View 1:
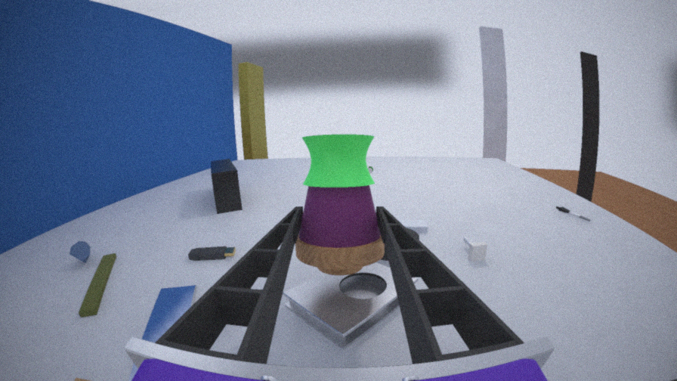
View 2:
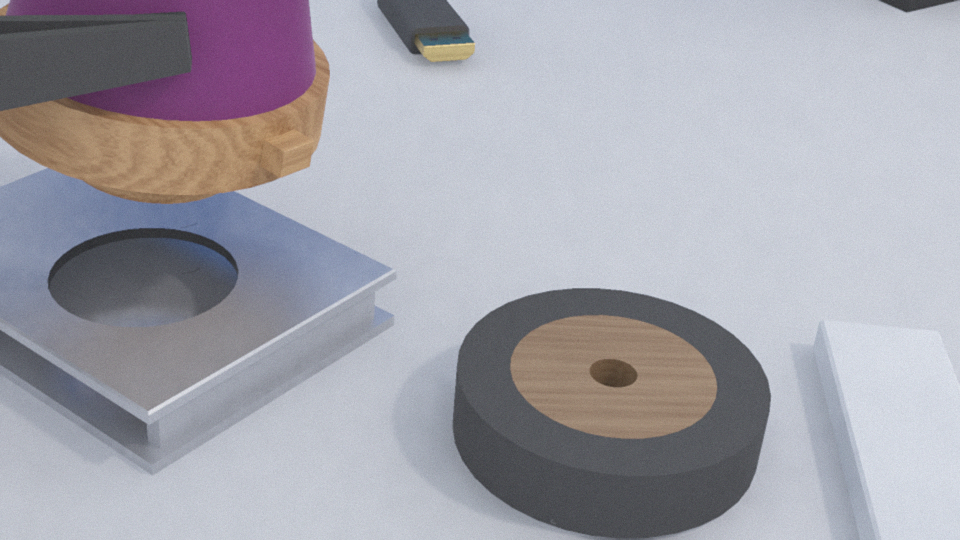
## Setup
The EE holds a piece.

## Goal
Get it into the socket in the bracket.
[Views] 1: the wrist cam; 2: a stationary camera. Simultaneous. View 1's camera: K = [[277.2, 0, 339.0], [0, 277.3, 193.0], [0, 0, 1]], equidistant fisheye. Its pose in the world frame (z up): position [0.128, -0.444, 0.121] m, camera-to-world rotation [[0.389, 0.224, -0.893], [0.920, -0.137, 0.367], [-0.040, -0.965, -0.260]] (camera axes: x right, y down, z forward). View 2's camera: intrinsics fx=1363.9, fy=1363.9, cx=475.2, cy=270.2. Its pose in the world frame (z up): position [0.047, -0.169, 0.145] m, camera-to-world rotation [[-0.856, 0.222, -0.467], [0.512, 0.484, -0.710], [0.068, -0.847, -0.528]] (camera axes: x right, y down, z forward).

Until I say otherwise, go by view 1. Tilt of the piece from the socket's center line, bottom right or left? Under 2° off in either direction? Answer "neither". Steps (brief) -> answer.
Bottom at [340, 266]
50 mm back along its center line: [339, 192]
If it were straight, that would be at [336, 194]
The difference has a component of 1.7 px right
At about 1.62 px/mm, that's 1.7 / 1.62 = 1.0 mm
Its upper end leans asin(1.0 / 50) = 1° that way, so its bottom points left
Final answer: neither
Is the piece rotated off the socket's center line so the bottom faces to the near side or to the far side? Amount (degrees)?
Near side, 7°
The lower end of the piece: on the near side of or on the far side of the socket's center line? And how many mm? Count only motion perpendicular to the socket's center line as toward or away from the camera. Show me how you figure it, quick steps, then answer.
View 1: bottom at [340, 266], socket at [363, 284]
View 2: bottom at [153, 160], socket at [144, 274]
Let g be the gap along the axis, d the offset away from view 1's camera, and s the offset to the right in view 1
s ≈ -15.2 mm
In view 1 it looks 12.5 mm out along the axis: 0.83 g + 0.56 d + 0.03 s = 12.5
In view 2 it looks 3.0 mm across the axis (right is positive): 0.99 d - 0.13 s = 3.0
Solving: g = 14.9 mm, d = 1.0 mm
Final answer: Far side, 1.0 mm
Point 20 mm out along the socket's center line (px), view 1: [362, 259]
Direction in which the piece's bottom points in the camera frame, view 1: [0.01, 0.99, 0.13]
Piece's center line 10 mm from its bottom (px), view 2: [157, 111]
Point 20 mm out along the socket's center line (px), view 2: [137, 174]
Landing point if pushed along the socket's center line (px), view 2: [158, 231]
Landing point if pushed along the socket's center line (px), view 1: [340, 284]
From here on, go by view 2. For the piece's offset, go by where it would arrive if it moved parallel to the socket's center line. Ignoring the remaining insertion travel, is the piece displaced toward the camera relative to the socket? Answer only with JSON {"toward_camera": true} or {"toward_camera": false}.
{"toward_camera": false}
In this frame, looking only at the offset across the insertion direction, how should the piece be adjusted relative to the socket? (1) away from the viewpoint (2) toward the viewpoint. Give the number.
2
